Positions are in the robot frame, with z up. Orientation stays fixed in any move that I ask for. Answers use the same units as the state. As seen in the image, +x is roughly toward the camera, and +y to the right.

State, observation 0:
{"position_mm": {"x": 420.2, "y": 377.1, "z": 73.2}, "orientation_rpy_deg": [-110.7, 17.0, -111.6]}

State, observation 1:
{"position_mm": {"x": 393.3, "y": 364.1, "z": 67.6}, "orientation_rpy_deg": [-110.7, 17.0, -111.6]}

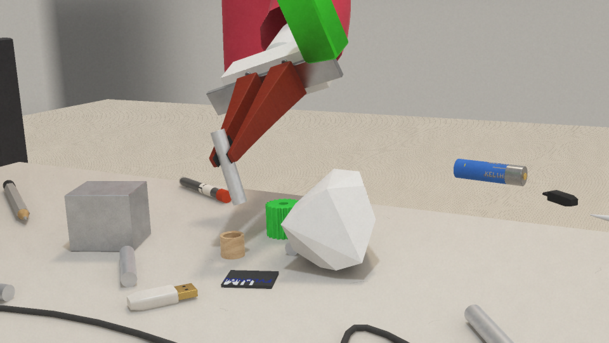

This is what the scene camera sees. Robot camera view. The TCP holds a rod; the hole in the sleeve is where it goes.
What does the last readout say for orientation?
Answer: [-110.7, 17.0, -111.6]
